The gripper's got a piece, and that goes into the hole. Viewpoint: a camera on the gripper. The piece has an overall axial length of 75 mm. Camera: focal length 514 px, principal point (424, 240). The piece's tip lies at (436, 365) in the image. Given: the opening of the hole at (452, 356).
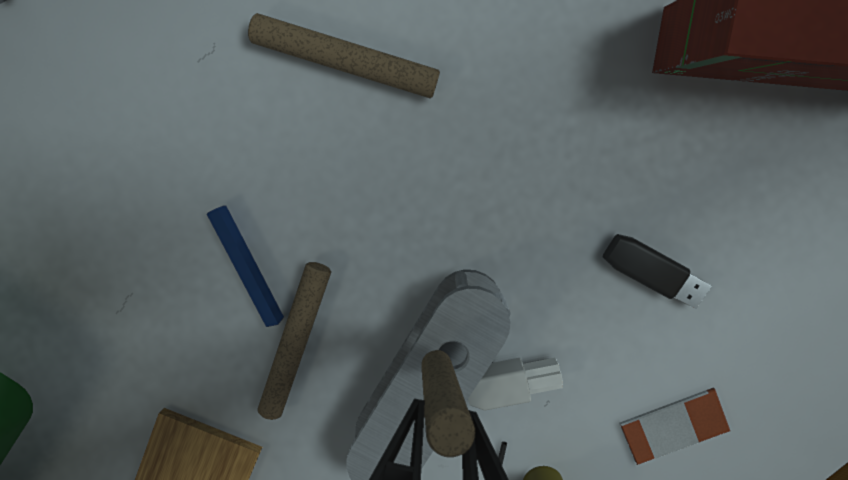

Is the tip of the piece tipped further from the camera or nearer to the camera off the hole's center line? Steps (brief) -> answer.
Tip at (436, 365)
50 mm back along its center line: (444, 403)
If it were straight, that would be at (435, 445)
The difference has a component of 38.7 px nearer to the camera
At about 3.19 px/mm, that's 38.7 / 3.19 = 12.1 mm
Its back end leans asin(12.1 / 50) = 14° that way, so its tip points further from the camera
Answer: Further
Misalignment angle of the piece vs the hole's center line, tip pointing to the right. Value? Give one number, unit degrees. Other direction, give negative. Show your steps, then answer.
Tip at (436, 365)
50 mm back along its center line: (444, 403)
If it were straight, that would be at (435, 445)
The difference has a component of 9.5 px to the right
At about 3.54 px/mm, that's 9.5 / 3.54 = 2.7 mm
Its back end leans asin(2.7 / 50) = 3° that way, so its tip points to the left
Answer: -3
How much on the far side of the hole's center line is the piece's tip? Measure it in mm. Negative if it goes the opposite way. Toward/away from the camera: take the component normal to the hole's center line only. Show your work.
Tip at (436, 365), hole at (452, 356)
Gap along the axis ≈ 11.1 mm
Pushed straight in, it lands at (436, 352)
Its miss has a component of 4.5 px nearer to the camera
Scale that way ≈ 2.32 px/mm
Offset = 4.5 / 2.32 = 1.9 mm
Answer: -1.9
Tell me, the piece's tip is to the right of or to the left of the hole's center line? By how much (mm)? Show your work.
Tip at (436, 365), hole at (452, 356)
Gap along the axis ≈ 11.1 mm
Pushed straight in, it lands at (436, 352)
Its miss has a component of 15.7 px to the left
Scale that way ≈ 2.5 px/mm
Offset = 15.7 / 2.5 = 6.3 mm
Answer: Left, 6.3 mm
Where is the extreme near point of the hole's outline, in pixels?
(451, 342)
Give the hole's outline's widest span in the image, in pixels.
30 px
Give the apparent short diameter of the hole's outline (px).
28 px
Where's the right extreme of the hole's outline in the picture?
(467, 356)
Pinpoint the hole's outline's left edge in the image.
(437, 356)
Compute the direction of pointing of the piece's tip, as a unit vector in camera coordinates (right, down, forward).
[-0.02, 0.03, 1.00]
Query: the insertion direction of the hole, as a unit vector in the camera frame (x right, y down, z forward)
[0.03, -0.22, 0.98]
